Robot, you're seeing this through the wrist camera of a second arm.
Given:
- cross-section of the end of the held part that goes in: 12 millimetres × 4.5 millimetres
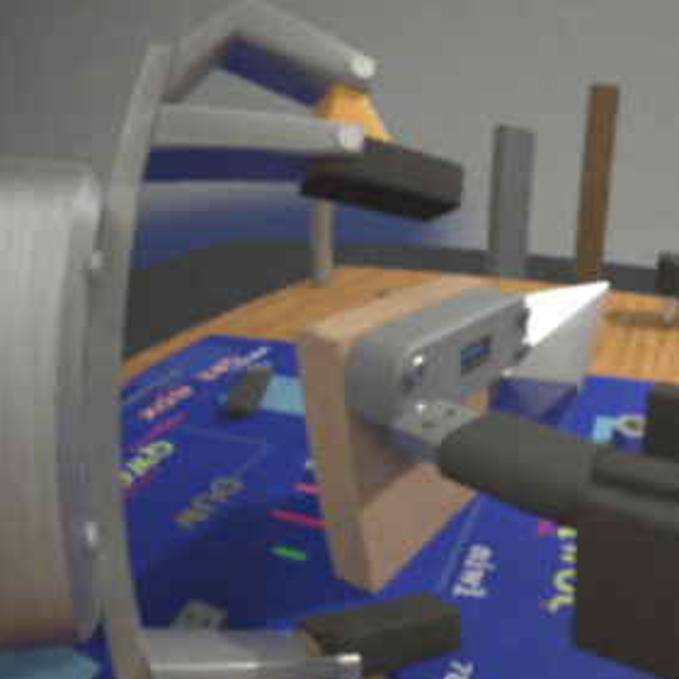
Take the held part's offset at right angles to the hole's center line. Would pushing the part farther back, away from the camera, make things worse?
No

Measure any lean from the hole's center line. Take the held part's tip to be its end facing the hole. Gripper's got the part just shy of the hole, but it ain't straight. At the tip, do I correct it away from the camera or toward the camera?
Toward

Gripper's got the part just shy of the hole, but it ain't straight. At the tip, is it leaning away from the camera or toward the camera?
Away

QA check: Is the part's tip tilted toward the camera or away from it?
The tip is tilted 10° away from the camera.

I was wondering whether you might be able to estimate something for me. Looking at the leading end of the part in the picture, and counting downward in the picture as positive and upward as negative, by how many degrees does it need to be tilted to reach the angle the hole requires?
+3°

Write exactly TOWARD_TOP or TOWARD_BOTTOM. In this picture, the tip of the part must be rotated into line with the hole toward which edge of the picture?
TOWARD_BOTTOM

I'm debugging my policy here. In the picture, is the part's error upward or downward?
Downward

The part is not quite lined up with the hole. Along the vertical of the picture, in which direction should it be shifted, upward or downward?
Upward

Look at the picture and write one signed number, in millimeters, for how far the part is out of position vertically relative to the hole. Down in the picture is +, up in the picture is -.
+15.6 mm
